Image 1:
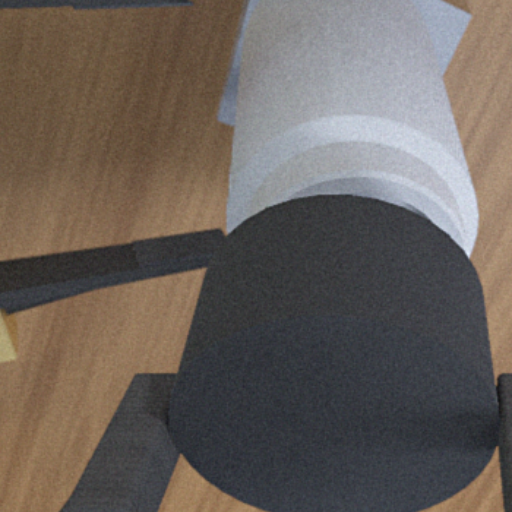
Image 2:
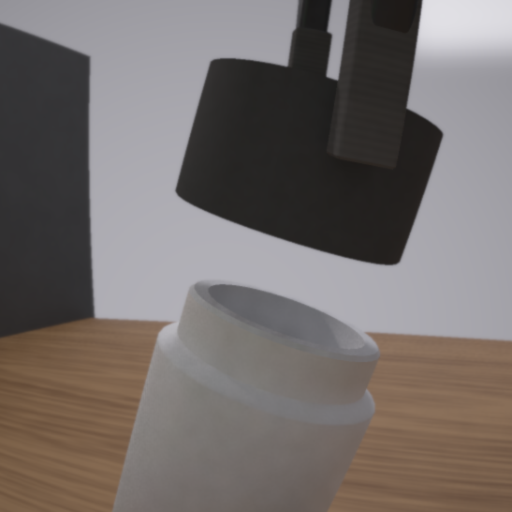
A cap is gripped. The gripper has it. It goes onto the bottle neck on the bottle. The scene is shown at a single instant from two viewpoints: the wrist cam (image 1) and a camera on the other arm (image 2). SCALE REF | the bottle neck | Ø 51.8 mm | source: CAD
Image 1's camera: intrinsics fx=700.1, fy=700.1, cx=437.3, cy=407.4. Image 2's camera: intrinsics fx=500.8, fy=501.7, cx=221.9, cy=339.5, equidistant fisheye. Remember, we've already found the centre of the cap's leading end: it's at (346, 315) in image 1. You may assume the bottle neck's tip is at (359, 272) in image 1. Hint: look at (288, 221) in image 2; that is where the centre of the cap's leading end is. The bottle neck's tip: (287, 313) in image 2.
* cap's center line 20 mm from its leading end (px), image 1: (341, 389)
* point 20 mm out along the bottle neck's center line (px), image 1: (365, 333)
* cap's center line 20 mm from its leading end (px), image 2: (313, 142)
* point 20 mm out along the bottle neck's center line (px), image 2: (313, 239)
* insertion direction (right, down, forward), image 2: [-0.29, 0.91, 0.30]
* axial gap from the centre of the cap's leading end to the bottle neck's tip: 22.5 mm
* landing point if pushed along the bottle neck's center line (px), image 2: (260, 308)
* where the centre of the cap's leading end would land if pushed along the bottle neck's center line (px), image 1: (341, 245)
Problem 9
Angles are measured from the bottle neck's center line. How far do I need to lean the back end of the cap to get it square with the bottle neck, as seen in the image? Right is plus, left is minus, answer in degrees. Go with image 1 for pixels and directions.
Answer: 5°
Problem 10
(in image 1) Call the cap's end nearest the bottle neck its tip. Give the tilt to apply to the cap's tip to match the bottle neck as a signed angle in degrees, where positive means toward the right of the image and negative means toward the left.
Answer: -5°
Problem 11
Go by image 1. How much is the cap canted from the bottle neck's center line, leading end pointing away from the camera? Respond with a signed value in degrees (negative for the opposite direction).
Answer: 2
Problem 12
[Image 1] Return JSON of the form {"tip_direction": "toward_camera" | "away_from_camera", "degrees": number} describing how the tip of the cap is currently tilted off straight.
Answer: {"tip_direction": "away_from_camera", "degrees": 2}
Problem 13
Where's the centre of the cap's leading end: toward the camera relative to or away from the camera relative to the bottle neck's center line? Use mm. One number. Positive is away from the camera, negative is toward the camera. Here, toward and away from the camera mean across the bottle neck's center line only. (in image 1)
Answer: -7.9
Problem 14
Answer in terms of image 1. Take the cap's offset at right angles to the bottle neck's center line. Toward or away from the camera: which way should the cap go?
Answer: Away from the camera
